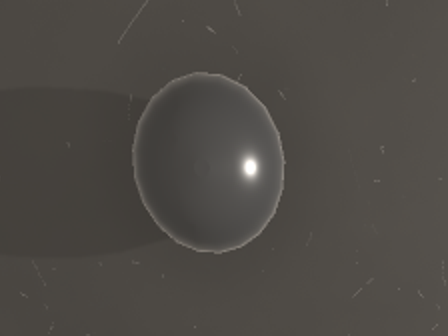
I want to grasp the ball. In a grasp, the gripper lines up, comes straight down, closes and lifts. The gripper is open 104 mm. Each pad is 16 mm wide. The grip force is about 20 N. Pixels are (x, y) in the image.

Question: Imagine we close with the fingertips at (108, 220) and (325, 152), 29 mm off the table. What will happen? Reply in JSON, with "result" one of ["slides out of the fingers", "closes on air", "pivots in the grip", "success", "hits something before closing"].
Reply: {"result": "success"}
